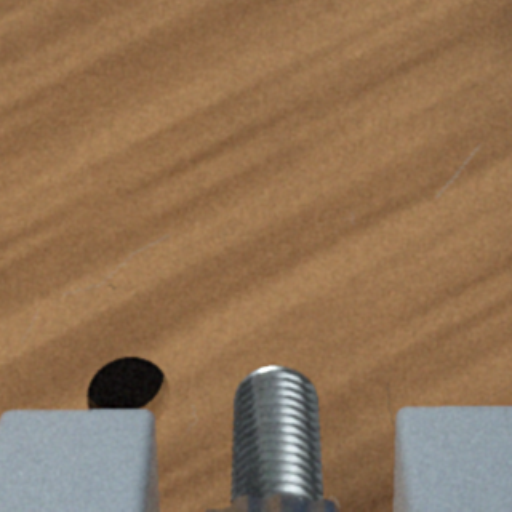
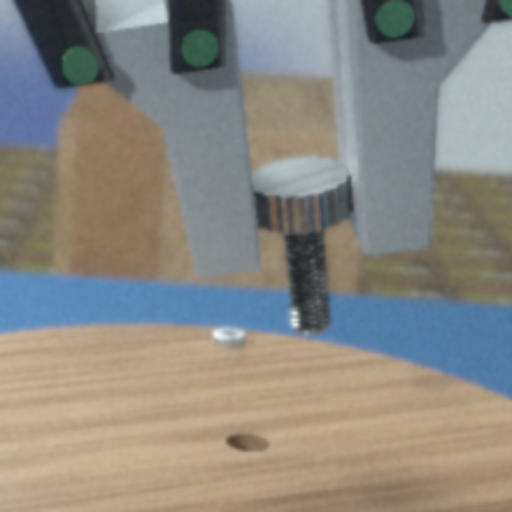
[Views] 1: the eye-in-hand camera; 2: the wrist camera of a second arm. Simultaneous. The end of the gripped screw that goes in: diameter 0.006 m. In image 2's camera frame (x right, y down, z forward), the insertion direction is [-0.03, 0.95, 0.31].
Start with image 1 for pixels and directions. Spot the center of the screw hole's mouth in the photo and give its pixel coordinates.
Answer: [128, 395]
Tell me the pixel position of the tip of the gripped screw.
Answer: [276, 398]
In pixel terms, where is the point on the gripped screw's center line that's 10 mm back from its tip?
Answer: [277, 495]
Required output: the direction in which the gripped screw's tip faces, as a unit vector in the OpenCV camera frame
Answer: [0.00, -0.41, 0.91]
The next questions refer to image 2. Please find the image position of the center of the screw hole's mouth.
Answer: [247, 442]
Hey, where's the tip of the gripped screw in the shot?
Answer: [311, 325]
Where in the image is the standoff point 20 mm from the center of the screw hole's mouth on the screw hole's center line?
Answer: [259, 313]
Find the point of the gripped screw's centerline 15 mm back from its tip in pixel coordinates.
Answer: [303, 234]
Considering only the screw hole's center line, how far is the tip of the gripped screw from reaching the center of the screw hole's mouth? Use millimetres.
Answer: 16.3 mm
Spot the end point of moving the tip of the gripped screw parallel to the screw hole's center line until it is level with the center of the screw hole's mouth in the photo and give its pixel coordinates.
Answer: [301, 427]
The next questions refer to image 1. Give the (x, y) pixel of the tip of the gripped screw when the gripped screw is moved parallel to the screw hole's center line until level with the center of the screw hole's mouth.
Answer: [235, 304]
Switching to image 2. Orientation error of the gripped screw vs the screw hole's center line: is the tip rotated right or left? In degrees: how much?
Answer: 9.4 deg right
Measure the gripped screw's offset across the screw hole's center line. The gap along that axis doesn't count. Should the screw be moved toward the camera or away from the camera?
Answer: toward the camera
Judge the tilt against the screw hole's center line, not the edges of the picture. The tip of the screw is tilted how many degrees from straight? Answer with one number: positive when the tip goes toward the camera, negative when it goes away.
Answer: -11.1°
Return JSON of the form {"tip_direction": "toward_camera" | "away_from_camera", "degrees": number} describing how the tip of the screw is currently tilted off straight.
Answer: {"tip_direction": "away_from_camera", "degrees": 11.1}
